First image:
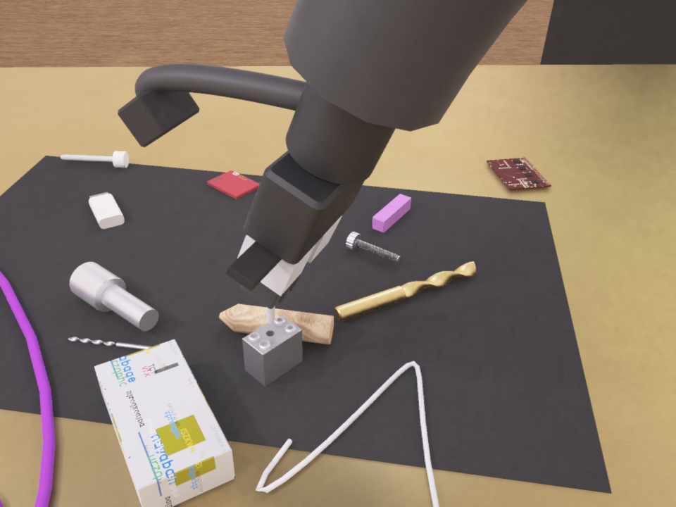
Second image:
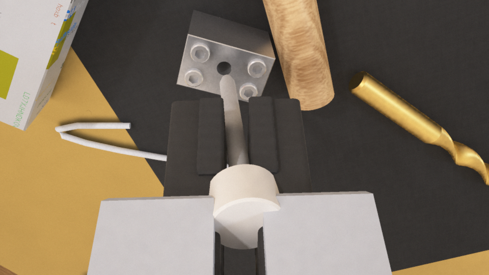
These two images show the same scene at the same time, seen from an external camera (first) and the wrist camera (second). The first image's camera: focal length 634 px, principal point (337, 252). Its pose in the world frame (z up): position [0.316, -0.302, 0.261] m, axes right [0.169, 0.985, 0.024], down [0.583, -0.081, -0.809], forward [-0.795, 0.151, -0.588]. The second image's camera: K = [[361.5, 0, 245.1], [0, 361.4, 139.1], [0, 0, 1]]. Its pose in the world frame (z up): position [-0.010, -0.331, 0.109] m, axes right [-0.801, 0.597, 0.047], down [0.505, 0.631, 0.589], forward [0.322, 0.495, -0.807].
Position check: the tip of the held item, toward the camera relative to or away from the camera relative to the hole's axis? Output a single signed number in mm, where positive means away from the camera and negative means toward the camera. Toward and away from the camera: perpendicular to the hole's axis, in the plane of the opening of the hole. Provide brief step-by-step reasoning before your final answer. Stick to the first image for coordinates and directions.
The first image: tip at (270, 322), hole at (270, 333)
The second image: tip at (226, 79), hole at (224, 68)
Let g be the gap along the axis, d the offset away from the first image's camera, and s the offset to the right in the first image
s ≈ 0.5 mm
In the first image it looks 6.9 mm out along the axis: 0.73 g + 0.68 d = 6.9
In the second image it looks 3.7 mm out along the axis: 0.42 g - 0.53 d + 0.73 s = 3.7
Solving: g = 8.8 mm, d = 0.7 mm
So: 0.7

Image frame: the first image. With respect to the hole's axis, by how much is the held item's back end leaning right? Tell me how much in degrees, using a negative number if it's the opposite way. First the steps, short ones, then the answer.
Tip at (270, 322)
10 mm back along its center line: (270, 309)
If it were straight, that would be at (269, 309)
The difference has a component of 0.8 px right
At about 1.66 px/mm, that's 0.8 / 1.66 = 0.5 mm
Its back end leans asin(0.5 / 10) = 3° that way, so its tip points left
So: 3
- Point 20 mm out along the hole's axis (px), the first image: (268, 309)
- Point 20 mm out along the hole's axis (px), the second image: (224, 95)
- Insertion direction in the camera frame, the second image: [-0.05, -0.59, 0.81]
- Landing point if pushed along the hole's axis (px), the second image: (226, 68)
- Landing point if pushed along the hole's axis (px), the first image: (271, 332)

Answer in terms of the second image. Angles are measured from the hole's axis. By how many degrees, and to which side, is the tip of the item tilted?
4° to the left

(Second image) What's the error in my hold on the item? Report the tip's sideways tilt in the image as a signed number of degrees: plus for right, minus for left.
-4°
